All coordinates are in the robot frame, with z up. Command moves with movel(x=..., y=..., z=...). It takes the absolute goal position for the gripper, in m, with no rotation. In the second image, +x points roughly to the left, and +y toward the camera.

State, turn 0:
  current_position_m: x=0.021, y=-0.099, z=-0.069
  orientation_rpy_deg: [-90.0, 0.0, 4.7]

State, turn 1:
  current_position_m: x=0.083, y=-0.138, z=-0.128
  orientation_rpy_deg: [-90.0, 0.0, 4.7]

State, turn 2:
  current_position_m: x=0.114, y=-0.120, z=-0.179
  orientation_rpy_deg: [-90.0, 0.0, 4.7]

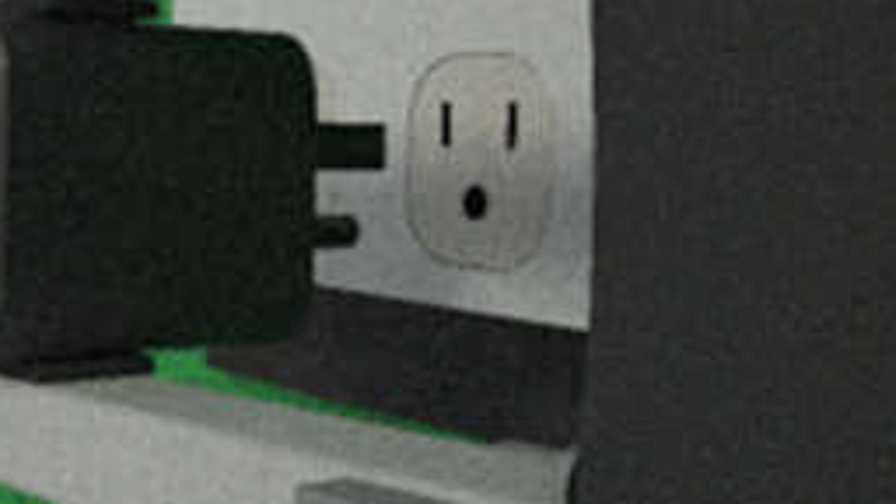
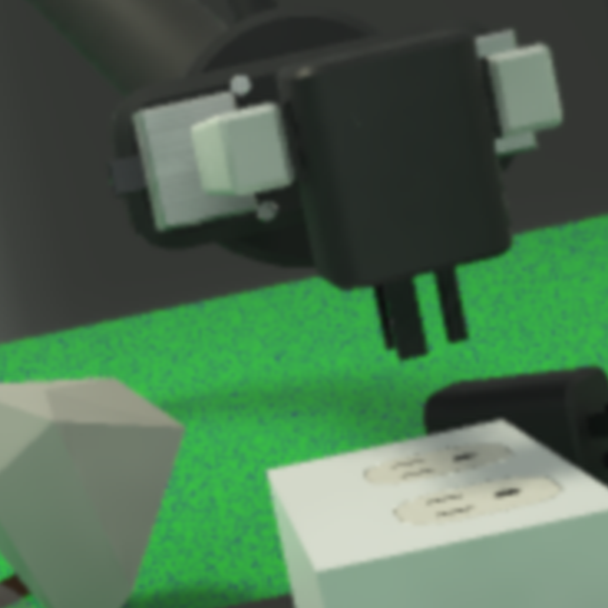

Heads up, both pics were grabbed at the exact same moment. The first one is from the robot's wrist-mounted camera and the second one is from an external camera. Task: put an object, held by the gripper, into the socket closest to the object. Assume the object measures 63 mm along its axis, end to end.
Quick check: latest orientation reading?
[-90.0, 0.0, 4.7]

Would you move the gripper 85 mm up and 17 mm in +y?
movel(x=0.114, y=-0.103, z=-0.094)
